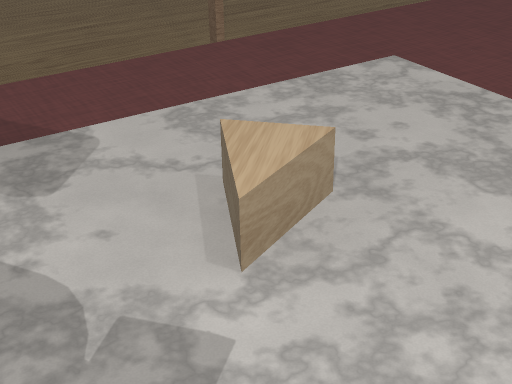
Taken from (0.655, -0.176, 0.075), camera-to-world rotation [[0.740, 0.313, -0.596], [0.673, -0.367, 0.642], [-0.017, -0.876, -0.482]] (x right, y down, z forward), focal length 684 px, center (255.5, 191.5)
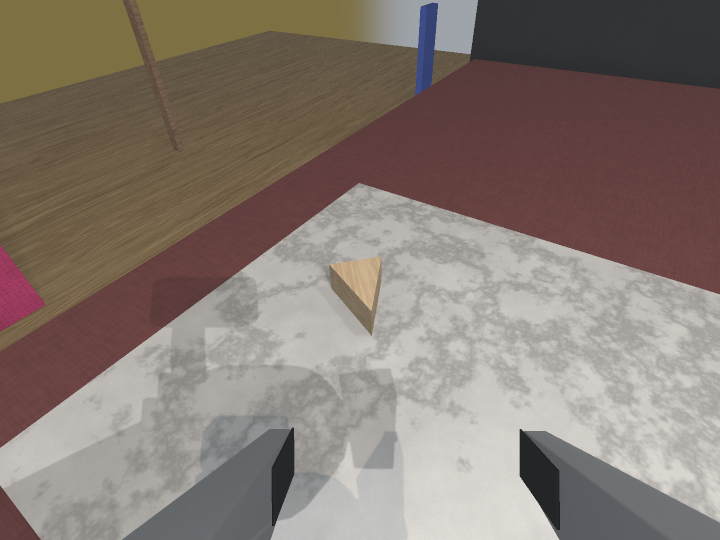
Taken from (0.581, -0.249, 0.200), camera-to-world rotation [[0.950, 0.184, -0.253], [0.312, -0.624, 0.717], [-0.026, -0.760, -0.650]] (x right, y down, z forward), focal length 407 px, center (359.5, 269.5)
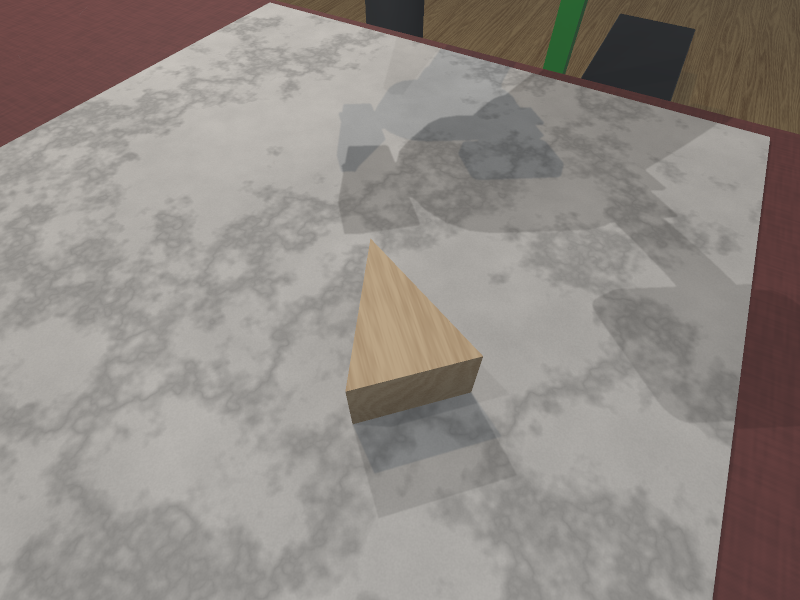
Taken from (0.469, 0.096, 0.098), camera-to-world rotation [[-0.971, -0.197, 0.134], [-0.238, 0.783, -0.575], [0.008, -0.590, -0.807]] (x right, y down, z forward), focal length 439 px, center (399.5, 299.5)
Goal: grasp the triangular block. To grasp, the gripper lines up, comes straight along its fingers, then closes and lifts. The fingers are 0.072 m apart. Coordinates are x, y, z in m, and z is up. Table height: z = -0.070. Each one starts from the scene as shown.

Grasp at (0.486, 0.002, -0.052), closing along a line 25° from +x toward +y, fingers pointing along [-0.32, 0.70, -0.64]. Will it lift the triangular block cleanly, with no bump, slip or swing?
Yes.

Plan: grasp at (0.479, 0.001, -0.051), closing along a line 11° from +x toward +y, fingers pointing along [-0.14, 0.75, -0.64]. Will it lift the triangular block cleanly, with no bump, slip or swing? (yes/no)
yes

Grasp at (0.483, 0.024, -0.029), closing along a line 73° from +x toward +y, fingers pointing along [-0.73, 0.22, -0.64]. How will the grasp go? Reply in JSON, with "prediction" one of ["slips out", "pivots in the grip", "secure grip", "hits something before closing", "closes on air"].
{"prediction": "closes on air"}

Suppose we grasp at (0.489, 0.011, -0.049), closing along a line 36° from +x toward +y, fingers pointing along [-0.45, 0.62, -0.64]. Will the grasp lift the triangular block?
Yes

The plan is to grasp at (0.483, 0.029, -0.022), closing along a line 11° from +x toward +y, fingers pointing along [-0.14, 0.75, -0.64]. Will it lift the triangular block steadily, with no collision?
No

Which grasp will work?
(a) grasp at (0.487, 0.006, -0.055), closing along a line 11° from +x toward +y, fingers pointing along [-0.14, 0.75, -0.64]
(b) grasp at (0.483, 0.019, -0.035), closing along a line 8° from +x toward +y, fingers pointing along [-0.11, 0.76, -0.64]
(a)

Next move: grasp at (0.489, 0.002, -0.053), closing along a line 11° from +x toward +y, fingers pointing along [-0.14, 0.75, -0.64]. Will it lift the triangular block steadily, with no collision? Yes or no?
Yes

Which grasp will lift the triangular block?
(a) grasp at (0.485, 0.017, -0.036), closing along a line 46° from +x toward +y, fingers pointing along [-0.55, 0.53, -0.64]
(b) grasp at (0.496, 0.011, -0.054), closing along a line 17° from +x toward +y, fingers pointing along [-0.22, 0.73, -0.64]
(b)
